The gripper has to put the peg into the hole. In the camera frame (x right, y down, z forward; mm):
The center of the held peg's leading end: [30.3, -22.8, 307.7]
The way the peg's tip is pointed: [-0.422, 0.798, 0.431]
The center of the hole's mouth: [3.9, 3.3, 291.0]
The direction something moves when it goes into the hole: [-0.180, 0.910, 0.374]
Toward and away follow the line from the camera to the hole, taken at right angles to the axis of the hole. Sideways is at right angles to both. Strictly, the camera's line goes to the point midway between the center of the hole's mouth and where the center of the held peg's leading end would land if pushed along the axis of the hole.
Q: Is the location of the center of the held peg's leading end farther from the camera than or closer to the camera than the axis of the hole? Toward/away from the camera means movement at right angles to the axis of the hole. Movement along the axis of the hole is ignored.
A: Farther
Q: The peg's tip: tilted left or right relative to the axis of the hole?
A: Left
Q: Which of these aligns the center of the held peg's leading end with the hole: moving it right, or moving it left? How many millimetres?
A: 19.4 mm left
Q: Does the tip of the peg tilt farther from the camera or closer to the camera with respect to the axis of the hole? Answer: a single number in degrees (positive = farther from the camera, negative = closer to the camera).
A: 3.7
